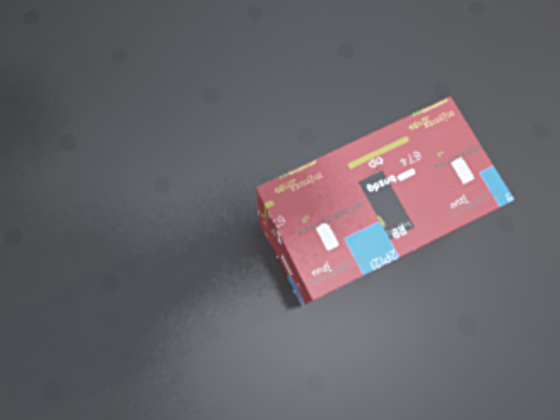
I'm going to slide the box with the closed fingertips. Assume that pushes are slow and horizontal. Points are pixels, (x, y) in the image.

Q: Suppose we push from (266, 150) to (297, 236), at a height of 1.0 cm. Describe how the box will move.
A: It slides, and turns counterclockwise by about 25° (seen from above).
